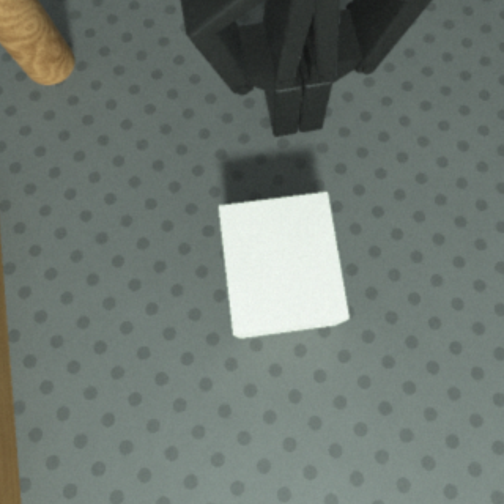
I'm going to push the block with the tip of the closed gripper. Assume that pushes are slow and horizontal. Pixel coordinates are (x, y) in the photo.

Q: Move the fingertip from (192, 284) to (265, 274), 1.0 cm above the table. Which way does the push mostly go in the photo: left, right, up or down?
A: right

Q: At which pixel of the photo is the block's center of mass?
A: (281, 269)

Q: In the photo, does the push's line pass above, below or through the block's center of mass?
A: Through it

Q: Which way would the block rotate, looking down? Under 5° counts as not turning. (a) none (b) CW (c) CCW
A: a
